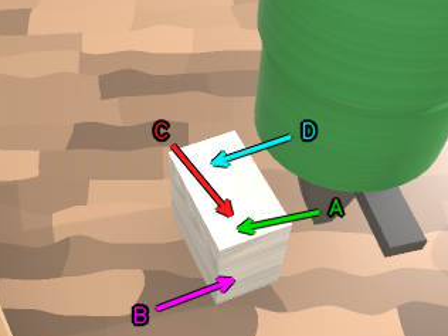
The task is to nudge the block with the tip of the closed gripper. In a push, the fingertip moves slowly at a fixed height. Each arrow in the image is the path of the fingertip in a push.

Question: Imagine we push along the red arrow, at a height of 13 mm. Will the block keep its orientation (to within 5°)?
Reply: No
